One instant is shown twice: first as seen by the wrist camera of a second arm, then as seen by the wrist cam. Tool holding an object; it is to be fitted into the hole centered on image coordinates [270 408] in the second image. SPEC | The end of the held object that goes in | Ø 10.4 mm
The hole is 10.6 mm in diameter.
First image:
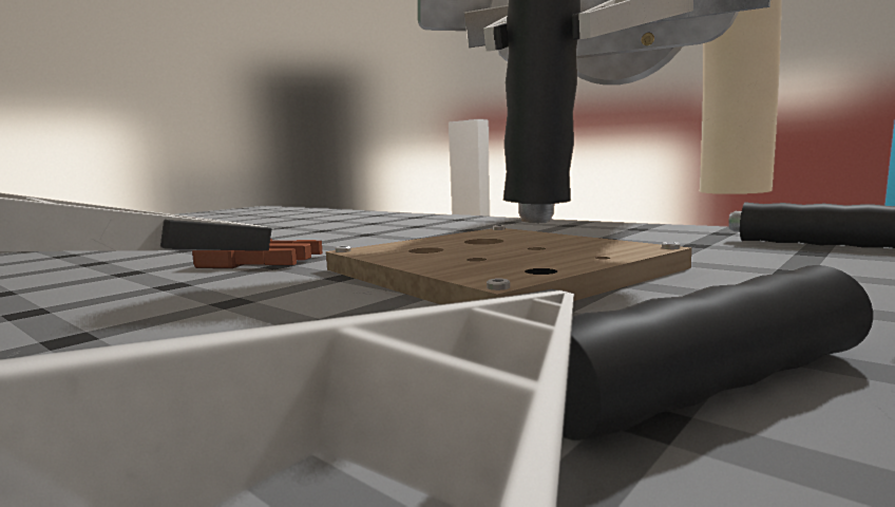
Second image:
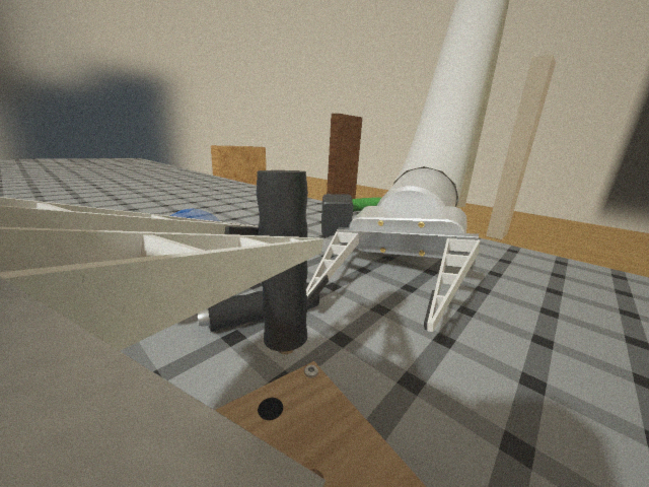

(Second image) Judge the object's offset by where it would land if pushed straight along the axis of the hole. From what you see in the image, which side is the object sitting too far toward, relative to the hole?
The right
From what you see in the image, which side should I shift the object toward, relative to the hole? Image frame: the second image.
The left
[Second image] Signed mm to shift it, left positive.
6.7 mm
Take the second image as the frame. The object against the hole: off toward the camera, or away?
away
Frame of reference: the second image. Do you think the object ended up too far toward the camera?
No
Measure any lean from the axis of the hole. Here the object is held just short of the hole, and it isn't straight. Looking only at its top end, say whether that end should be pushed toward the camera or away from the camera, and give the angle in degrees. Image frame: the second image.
Toward the camera, 3°
